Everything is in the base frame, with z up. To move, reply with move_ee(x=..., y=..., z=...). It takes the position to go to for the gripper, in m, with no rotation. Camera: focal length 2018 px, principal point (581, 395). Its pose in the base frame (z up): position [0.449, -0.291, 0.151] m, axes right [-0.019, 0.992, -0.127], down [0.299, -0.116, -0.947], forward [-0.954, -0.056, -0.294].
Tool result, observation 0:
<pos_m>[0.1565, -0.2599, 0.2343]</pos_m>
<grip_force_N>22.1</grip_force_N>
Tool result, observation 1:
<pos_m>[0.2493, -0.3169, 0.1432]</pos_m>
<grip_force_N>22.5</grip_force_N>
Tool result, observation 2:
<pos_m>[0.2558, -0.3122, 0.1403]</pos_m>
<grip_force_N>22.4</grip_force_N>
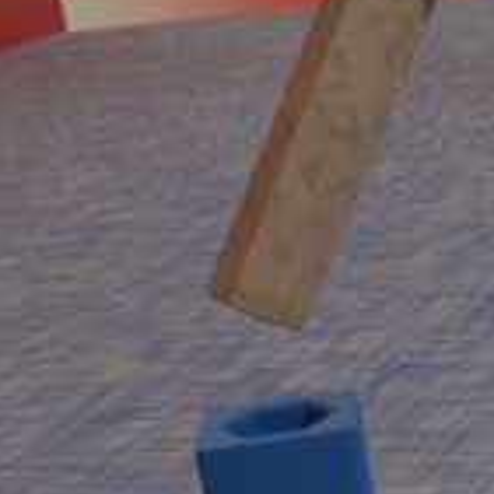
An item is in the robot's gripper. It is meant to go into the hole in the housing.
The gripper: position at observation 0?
[0.1565, -0.2599, 0.2343]
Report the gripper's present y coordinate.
-0.3122 m
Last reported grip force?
22.4 N
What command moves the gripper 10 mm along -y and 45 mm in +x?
move_ee(x=0.3008, y=-0.3222, z=0.1403)
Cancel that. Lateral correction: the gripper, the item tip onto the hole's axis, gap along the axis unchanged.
move_ee(x=0.2541, y=-0.3121, z=0.1403)
